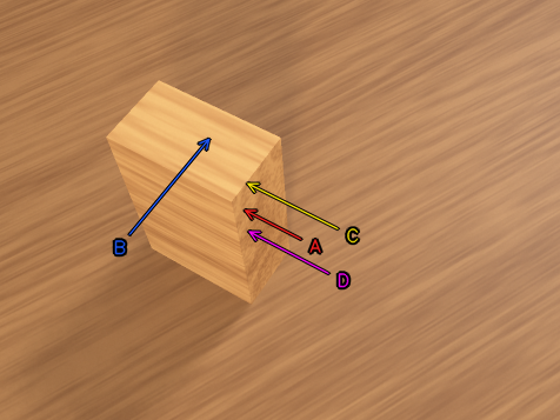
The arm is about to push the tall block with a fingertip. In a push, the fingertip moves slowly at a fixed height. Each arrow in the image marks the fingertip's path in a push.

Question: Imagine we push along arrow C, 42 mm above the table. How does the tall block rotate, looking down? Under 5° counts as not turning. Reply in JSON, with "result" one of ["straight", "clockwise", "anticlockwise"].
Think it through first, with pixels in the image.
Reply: The push goes from [337, 228] to [248, 183].
In the image, it goes mostly left.
The center of mass is at [208, 199].
The push's line passes above the center of mass.
Pushing left, above the center of mass, turns it counterclockwise.
Answer: {"result": "anticlockwise"}
